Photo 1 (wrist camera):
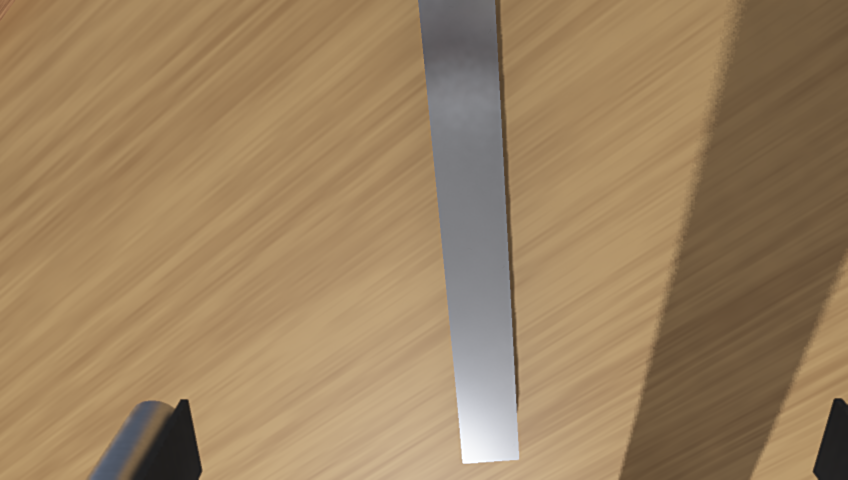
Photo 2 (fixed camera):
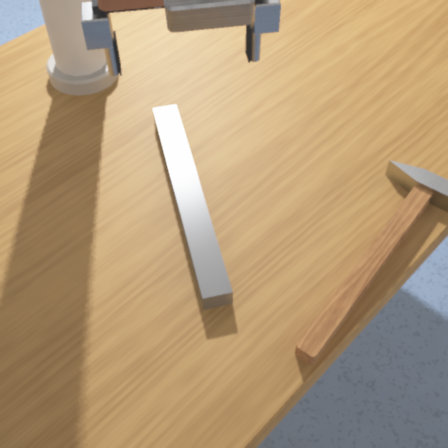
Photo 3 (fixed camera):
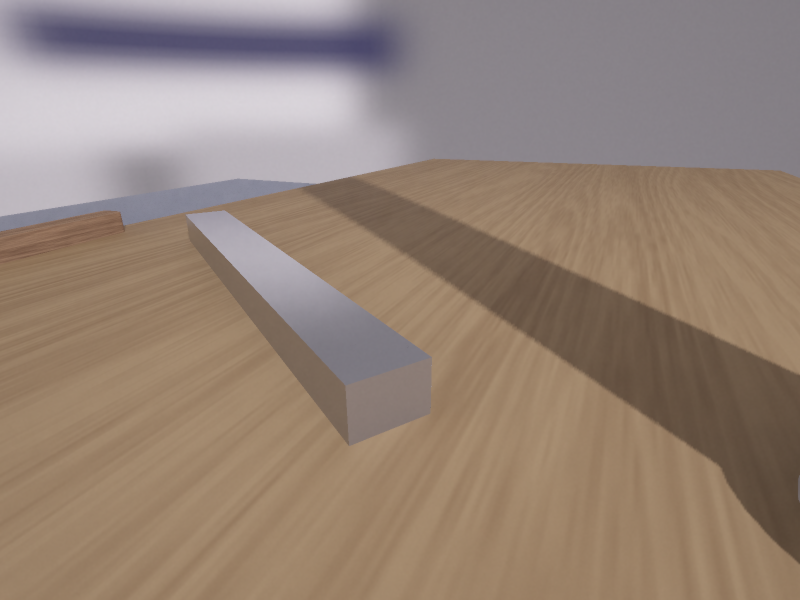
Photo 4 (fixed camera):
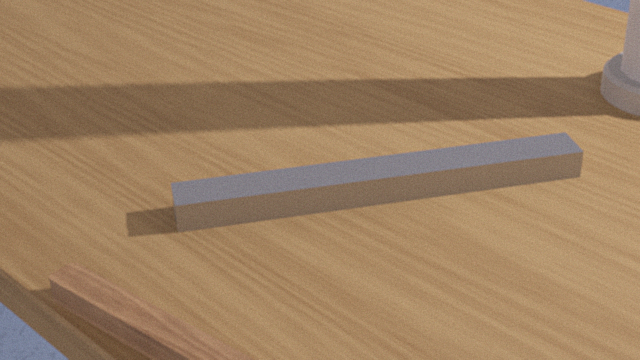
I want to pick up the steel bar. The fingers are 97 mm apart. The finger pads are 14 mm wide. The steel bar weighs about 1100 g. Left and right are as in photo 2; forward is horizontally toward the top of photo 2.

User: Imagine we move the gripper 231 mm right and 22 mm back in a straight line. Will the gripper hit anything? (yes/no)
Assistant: no
